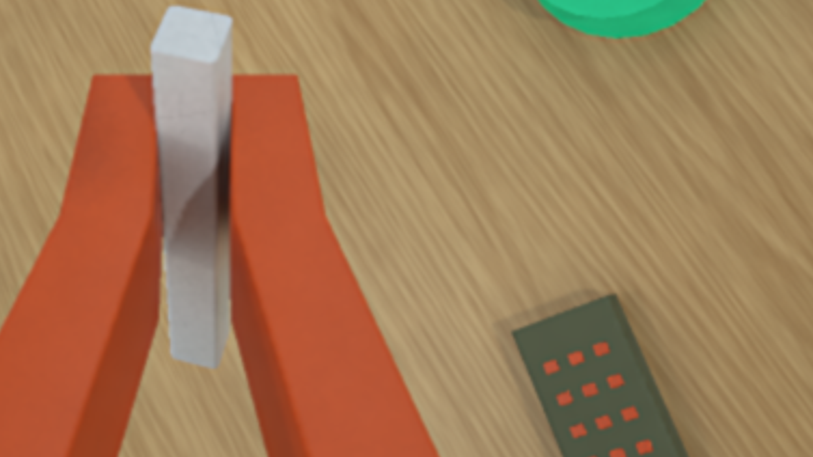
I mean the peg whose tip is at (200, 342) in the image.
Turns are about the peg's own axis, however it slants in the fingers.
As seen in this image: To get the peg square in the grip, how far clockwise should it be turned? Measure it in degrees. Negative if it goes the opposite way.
-16

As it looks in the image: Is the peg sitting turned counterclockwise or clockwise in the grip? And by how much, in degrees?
Clockwise, 16°

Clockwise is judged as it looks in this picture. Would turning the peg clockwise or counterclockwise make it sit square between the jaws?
Counterclockwise
